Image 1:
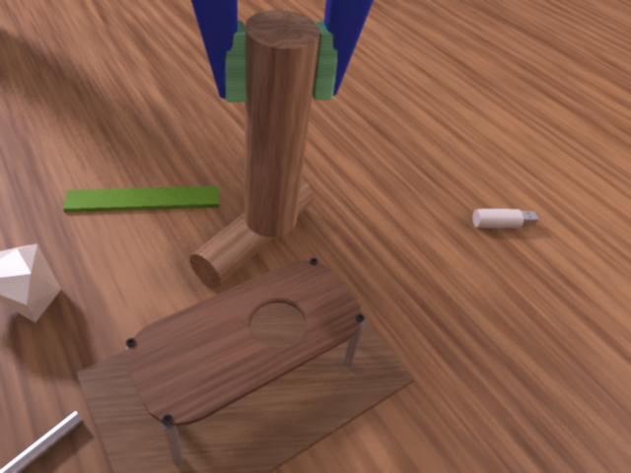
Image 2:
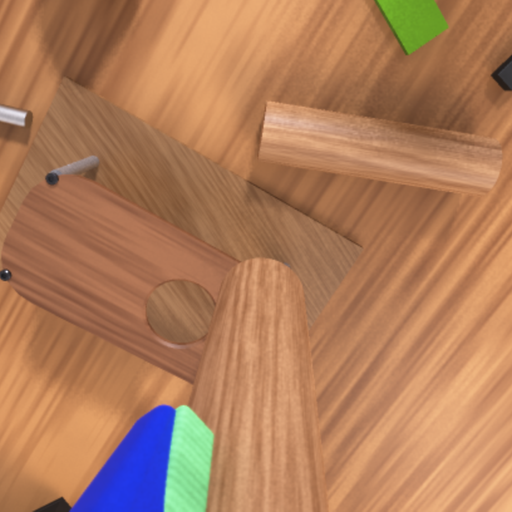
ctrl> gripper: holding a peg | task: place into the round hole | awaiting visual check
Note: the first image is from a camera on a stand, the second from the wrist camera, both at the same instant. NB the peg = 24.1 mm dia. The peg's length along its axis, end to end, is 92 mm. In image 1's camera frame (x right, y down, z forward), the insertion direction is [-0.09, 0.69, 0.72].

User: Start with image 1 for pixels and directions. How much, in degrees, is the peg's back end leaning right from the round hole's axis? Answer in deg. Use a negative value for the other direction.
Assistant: 1
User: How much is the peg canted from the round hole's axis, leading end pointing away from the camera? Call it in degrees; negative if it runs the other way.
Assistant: 4
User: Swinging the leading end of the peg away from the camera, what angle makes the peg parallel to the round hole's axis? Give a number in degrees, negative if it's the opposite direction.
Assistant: -4
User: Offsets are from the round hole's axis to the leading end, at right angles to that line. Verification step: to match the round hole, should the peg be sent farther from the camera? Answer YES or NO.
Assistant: NO
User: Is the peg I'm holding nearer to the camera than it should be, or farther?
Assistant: It's farther than it should be.
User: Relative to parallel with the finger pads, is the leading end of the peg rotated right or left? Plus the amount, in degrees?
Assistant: 0 deg
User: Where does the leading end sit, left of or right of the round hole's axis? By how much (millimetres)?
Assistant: 6.3 mm left
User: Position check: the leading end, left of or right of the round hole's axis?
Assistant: Left
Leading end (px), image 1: (270, 217)
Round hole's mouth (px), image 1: (278, 322)
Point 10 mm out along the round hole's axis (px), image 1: (279, 309)
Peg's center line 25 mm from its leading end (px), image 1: (273, 177)
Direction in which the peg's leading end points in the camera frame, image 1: [-0.11, 0.63, 0.77]
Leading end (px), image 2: (261, 297)
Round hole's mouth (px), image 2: (180, 314)
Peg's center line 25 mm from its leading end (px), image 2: (257, 346)
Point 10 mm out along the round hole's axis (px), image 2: (175, 327)
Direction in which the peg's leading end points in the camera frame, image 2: [0.06, -0.28, 0.96]
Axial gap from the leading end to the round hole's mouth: 32.7 mm
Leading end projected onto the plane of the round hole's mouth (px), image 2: (259, 258)
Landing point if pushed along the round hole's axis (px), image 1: (268, 263)
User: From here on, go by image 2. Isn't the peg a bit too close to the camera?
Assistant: Yes
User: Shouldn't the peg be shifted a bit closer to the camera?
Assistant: No
